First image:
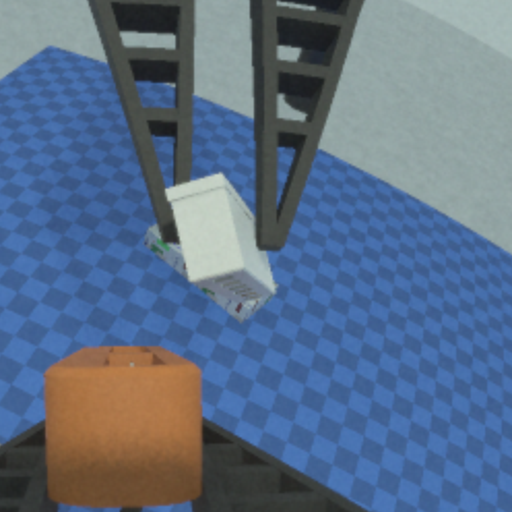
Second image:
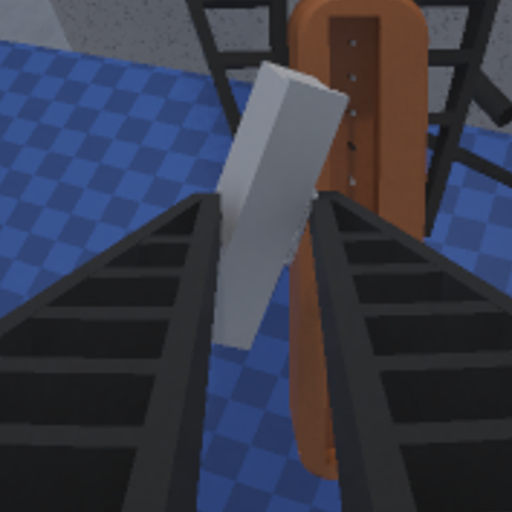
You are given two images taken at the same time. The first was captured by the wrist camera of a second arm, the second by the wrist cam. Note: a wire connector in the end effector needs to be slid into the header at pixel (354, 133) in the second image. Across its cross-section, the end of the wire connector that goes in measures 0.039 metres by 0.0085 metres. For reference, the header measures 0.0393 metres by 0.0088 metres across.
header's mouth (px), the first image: (132, 358)
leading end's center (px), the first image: (240, 289)
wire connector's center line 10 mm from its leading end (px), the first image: (227, 235)
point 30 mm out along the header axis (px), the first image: (128, 179)
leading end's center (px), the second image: (244, 185)
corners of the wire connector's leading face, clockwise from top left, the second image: (262, 60), (313, 76), (228, 300), (179, 289)
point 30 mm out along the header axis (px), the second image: (392, 174)
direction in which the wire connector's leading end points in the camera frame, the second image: [-0.23, -0.36, 0.91]
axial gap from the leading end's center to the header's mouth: 11.6 mm
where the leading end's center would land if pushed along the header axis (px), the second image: (241, 168)
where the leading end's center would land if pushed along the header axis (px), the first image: (240, 355)
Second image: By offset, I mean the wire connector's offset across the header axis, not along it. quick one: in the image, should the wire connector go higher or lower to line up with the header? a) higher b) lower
a
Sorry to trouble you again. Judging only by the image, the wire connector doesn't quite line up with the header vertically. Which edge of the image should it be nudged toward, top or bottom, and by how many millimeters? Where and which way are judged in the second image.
Top, 6.0 mm
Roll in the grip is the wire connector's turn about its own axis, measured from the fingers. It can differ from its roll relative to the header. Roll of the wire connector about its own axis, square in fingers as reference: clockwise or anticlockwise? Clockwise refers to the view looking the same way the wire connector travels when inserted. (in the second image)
clockwise
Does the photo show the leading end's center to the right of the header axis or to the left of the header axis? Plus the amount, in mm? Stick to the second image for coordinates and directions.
left, 19.2 mm
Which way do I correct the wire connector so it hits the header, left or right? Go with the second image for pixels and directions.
right
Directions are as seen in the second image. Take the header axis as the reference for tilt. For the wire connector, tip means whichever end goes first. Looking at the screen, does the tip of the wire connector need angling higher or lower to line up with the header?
Lower
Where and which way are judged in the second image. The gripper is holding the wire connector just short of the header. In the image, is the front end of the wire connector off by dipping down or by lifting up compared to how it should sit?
up
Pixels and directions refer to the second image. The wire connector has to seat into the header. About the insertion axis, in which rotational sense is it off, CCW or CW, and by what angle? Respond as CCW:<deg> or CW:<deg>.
CW:20
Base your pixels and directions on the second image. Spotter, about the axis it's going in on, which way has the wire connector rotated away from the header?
Clockwise
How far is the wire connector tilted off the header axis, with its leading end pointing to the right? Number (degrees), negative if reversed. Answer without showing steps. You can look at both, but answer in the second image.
-11
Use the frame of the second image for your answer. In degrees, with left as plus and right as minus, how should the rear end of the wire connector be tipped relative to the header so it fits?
+11°
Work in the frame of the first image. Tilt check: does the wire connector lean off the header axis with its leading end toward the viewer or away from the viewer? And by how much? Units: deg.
toward, 6°
